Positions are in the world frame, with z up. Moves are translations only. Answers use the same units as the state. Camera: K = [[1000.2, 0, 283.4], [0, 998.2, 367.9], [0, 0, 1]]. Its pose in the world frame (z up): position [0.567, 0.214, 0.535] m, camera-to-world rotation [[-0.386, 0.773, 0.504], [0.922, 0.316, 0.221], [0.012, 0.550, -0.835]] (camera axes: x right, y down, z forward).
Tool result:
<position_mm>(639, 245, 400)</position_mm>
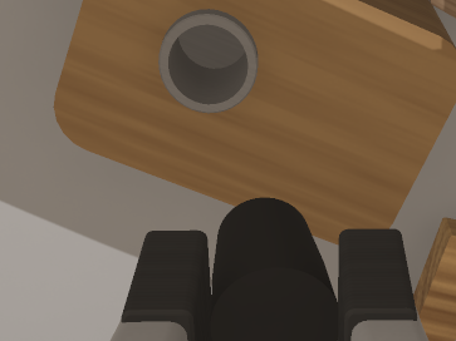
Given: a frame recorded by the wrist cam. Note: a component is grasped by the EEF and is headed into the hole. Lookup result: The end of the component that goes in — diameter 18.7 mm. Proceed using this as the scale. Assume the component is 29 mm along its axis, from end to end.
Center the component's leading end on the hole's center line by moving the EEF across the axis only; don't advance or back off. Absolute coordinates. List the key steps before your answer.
Now at (639, 245, 400)
Move by (-1, -15, 0)
x: 639 - 1 = 638
y: 245 - 15 = 230
z: 400 + 0 = 400
So: (638, 230, 400)
